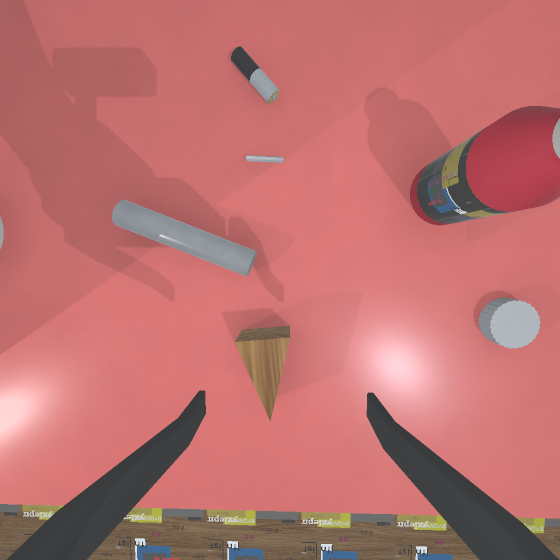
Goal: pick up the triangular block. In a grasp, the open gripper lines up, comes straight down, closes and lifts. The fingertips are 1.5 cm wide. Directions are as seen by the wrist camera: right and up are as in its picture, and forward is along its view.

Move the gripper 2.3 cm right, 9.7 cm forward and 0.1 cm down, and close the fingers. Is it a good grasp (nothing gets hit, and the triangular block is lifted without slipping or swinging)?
No.

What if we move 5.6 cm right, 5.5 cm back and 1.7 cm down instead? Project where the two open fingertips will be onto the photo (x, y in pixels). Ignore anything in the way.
[310, 499] and [548, 505]

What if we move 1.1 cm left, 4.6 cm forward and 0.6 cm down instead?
[206, 385] and [334, 387]
